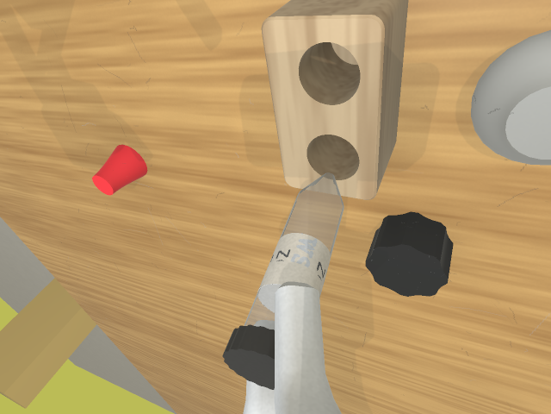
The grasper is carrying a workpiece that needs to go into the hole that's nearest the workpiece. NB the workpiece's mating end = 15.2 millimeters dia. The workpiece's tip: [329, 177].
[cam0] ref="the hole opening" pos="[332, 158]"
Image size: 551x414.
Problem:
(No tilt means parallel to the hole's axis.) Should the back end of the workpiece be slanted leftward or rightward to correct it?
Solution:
It should be slanted leftward.
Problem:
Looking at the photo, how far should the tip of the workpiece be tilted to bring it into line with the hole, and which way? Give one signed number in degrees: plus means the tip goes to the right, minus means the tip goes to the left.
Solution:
6°
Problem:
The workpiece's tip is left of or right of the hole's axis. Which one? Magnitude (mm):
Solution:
2.0 mm right
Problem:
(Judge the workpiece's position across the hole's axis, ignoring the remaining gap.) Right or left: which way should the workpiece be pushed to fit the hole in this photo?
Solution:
It should be pushed to the left.
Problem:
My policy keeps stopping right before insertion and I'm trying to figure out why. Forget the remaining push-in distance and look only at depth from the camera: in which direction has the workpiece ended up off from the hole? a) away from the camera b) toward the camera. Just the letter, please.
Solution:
a
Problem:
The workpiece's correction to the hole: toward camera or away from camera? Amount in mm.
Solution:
Toward camera, 4.7 mm.
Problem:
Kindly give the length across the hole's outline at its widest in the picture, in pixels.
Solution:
55
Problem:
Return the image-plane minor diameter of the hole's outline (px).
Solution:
43
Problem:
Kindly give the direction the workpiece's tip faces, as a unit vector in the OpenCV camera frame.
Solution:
[0.31, -0.68, 0.67]
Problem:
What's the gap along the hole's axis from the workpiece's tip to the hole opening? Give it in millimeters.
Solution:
3.6 mm
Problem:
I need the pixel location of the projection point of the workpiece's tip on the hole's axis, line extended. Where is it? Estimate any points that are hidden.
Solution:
[328, 164]
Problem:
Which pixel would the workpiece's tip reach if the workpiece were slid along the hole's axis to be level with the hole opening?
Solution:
[332, 170]
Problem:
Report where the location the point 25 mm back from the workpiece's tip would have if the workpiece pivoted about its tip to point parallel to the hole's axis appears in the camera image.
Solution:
[302, 227]
